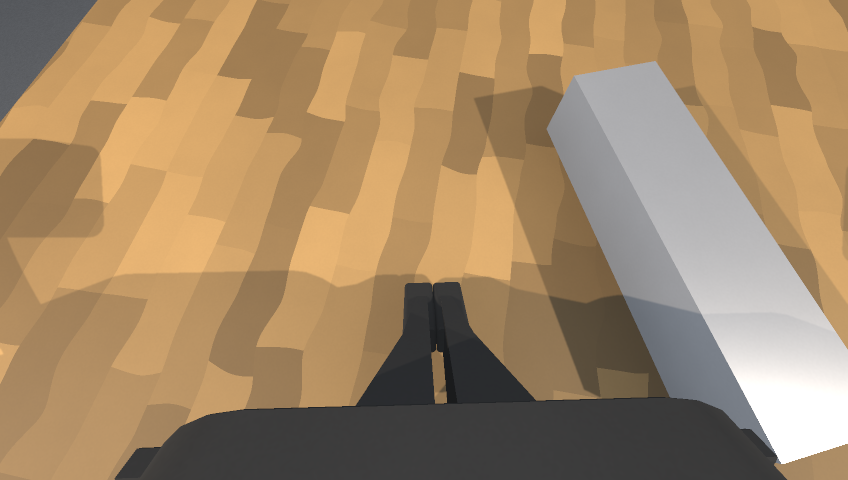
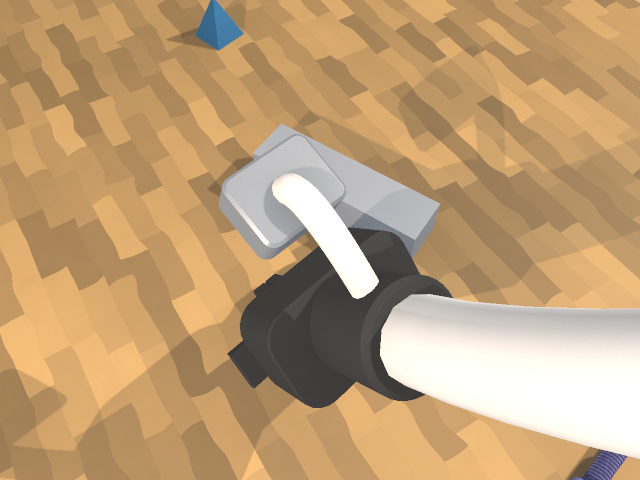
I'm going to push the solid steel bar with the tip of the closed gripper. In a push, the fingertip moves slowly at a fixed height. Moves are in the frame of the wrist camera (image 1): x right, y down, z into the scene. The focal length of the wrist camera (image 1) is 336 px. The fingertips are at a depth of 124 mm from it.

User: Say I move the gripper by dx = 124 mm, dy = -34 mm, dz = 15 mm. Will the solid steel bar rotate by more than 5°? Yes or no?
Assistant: Yes

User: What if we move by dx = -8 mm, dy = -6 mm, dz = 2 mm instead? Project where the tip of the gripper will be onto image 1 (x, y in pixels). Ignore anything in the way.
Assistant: [409, 275]

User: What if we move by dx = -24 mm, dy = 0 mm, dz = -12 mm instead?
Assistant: [360, 299]
